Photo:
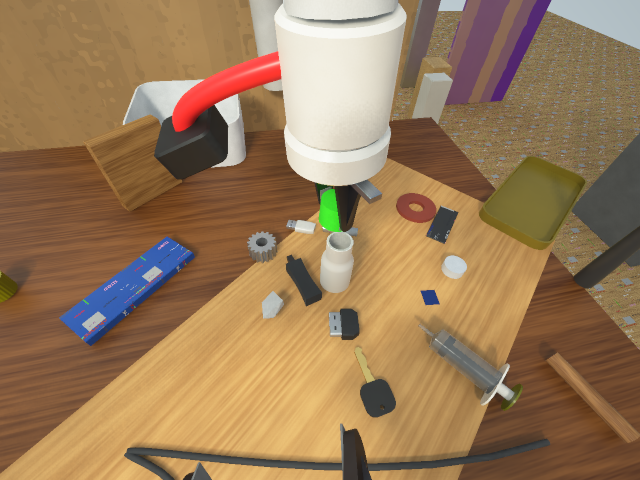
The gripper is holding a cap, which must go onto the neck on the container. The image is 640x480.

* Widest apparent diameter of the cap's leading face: 34 px
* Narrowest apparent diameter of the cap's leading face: 23 px
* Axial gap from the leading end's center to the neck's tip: 20.8 mm
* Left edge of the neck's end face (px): (327, 239)
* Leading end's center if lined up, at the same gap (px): (342, 226)
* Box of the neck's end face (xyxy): [327, 231, 352, 251]

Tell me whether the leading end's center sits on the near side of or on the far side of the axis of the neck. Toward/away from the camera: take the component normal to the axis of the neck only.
Far side

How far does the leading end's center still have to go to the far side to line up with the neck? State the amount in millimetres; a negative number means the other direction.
-6.8
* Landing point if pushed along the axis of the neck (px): (333, 234)
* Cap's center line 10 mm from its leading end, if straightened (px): (336, 212)
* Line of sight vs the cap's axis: 47 deg
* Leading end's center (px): (335, 219)
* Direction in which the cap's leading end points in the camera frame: [-0.11, 0.66, 0.74]
